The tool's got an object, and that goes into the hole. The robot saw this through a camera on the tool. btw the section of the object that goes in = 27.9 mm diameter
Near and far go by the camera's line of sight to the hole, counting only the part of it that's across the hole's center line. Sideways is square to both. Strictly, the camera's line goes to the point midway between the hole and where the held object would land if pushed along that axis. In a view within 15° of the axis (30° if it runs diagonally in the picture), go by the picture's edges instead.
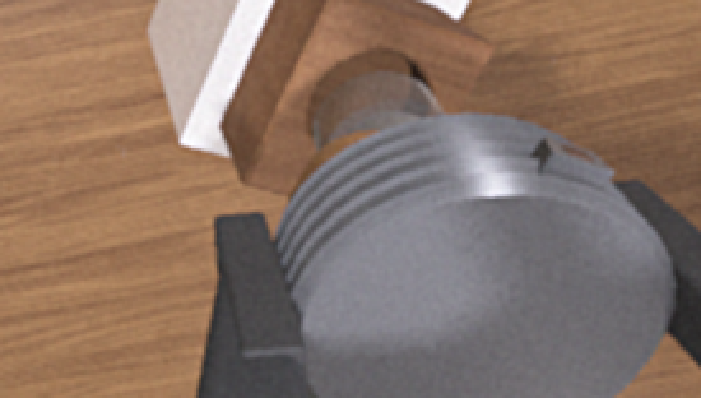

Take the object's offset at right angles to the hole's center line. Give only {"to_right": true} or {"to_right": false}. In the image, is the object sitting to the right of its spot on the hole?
{"to_right": false}
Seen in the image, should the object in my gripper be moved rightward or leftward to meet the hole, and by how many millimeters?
Rightward, 1.3 mm
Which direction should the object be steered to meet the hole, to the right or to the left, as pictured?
It should be steered to the right.
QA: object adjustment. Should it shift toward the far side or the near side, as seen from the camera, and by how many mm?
Near side, 1.6 mm
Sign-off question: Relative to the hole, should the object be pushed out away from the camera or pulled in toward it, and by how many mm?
In toward the camera, 1.6 mm
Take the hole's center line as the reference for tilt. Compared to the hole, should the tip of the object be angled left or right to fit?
Left.
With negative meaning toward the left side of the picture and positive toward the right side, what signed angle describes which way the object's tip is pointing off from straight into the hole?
+8°
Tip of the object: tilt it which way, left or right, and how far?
8° to the left
